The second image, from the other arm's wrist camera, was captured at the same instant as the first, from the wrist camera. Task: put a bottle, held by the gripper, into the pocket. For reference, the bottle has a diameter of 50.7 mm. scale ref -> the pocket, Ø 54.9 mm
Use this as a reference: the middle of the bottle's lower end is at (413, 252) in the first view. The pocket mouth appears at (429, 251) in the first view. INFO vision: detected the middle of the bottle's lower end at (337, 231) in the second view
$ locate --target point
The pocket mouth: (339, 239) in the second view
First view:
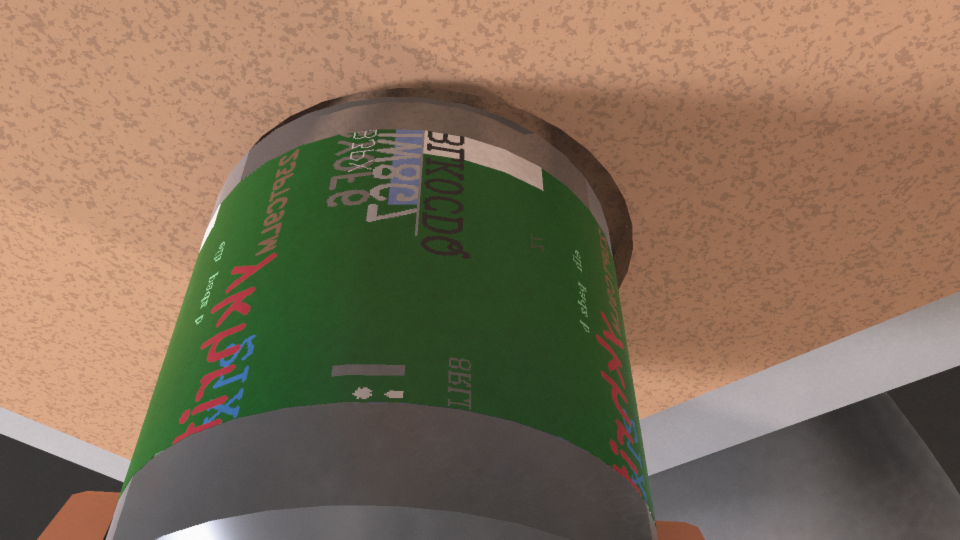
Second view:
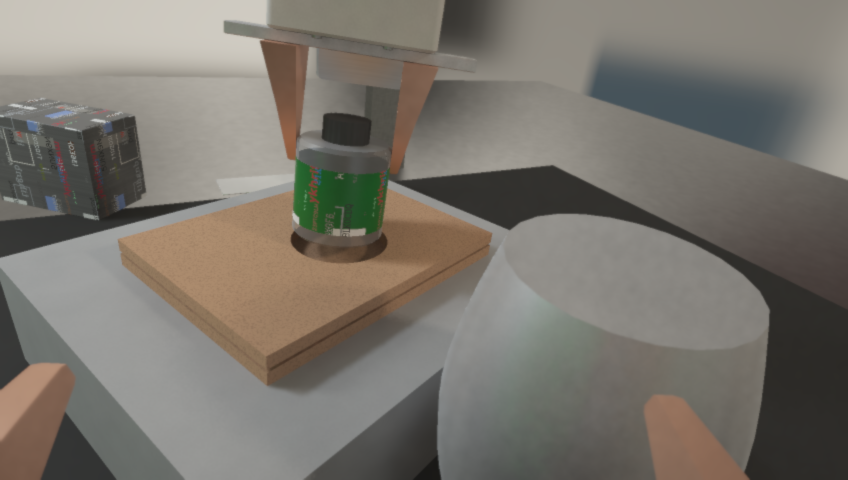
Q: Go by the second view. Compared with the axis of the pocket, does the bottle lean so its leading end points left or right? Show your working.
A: Leading end at (337, 231)
50 mm back along its center line: (345, 145)
If it were straight, that would be at (340, 147)
The difference has a component of 4.5 px right
At about 1.9 px/mm, that's 4.5 / 1.9 = 2.4 mm
Its tail end leans asin(2.4 / 50) = 3° that way, so its leading end points left
Final answer: left

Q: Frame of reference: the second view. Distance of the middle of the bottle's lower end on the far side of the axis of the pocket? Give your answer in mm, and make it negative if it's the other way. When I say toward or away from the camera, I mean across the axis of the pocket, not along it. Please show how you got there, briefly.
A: The second view: leading end at (337, 231), pocket at (339, 239)
The first view: leading end at (413, 252), pocket at (429, 251)
Let g be the gap along the axis, d the offset away from the second view's camera, and s the offset to the right in the second view
s ≈ -1.6 mm
In the second view it looks 4.5 mm out along the axis: 0.88 g + 0.47 d = 4.5
In the first view it looks 0.3 mm out along the axis: 0.75 g - 0.66 d - 0.08 s = 0.3
Solving: g = 3.3 mm, d = 3.5 mm
Final answer: 3.5

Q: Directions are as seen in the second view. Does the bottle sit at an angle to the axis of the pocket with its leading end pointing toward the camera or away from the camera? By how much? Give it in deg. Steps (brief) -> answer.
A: Leading end at (337, 231)
50 mm back along its center line: (345, 145)
If it were straight, that would be at (340, 147)
The difference has a component of 2.1 px away from the camera
At about 0.58 px/mm, that's 2.1 / 0.58 = 3.6 mm
Its tail end leans asin(3.6 / 50) = 4° that way, so its leading end points toward the camera
Final answer: toward, 4 deg
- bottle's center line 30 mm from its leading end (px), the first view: (398, 448)
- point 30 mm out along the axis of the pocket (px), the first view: (407, 448)
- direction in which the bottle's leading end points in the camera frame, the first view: [0.00, -0.71, 0.70]
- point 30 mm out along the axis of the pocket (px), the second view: (341, 190)
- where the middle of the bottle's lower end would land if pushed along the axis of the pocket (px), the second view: (337, 236)
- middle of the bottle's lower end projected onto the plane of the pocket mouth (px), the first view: (415, 233)

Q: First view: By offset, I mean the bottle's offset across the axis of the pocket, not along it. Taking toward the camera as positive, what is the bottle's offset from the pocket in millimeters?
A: 3.2 mm

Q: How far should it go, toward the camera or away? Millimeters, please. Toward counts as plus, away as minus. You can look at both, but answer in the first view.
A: -3.2 mm
